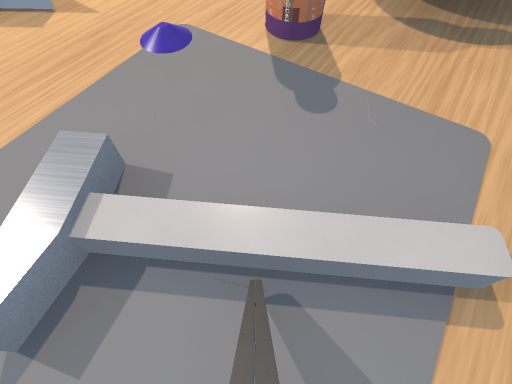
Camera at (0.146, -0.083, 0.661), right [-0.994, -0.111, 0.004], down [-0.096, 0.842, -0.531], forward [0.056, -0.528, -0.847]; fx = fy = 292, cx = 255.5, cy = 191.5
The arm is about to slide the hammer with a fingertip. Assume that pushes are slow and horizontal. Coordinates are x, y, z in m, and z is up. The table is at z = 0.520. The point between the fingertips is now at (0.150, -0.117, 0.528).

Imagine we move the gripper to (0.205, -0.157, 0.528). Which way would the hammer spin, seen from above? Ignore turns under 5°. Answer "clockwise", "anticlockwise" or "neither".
anticlockwise

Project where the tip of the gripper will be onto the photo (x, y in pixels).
(160, 197)

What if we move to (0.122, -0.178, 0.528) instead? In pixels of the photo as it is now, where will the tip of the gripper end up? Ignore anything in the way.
(317, 180)

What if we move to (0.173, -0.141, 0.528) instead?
(213, 230)

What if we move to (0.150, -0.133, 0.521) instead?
(259, 256)

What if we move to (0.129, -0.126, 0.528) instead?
(302, 271)
